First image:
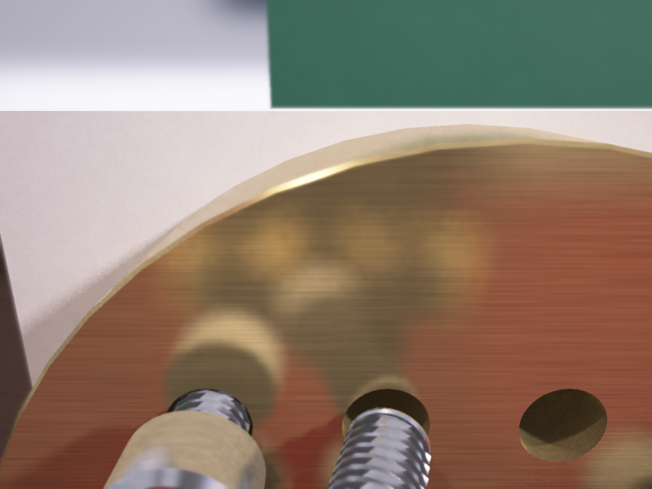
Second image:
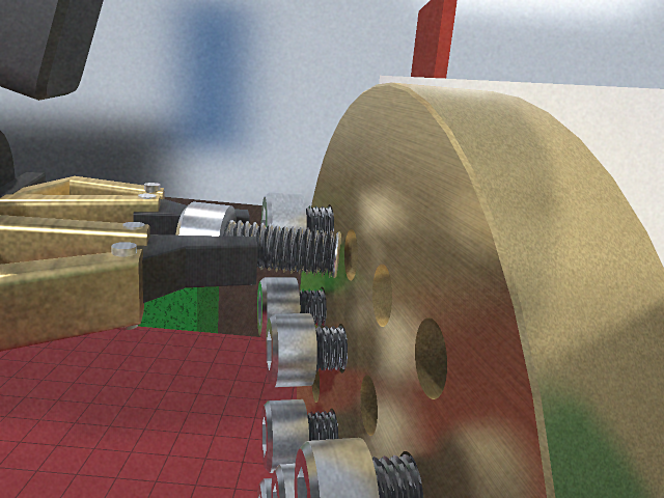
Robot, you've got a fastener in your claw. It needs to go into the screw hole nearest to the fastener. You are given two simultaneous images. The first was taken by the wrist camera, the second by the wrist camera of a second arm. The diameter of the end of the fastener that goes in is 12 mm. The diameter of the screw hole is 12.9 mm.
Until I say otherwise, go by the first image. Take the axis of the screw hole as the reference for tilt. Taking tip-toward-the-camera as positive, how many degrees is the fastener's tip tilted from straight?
-3.8 degrees
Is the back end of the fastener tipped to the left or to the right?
left
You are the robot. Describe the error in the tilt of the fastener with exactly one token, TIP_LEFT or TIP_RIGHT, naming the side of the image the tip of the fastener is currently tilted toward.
TIP_RIGHT
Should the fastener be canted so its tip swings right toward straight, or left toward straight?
Left
